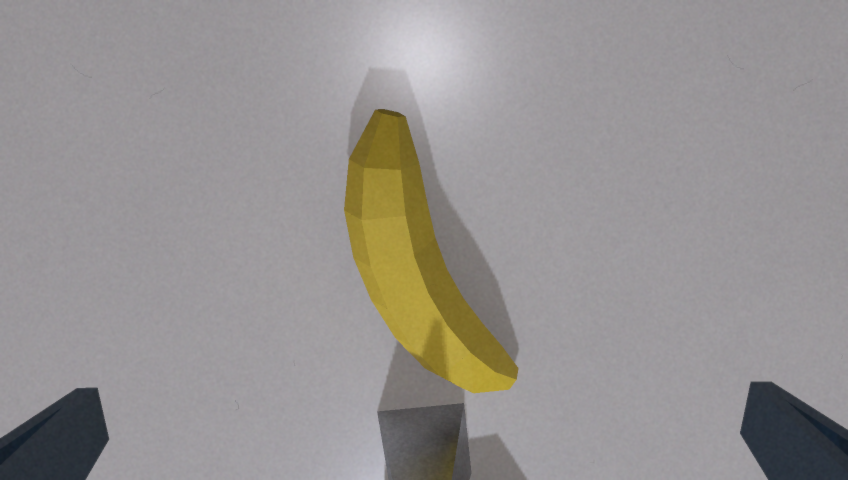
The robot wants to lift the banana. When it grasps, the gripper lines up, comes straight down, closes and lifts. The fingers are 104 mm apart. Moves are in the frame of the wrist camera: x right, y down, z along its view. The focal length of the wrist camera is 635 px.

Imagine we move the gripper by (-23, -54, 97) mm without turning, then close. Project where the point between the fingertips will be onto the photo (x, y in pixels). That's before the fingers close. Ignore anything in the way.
(352, 157)

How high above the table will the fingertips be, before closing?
31 mm

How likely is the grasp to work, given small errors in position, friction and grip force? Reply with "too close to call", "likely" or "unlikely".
unlikely

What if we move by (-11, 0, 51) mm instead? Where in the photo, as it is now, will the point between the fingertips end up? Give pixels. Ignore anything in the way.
(377, 354)

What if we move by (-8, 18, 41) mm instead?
(388, 443)
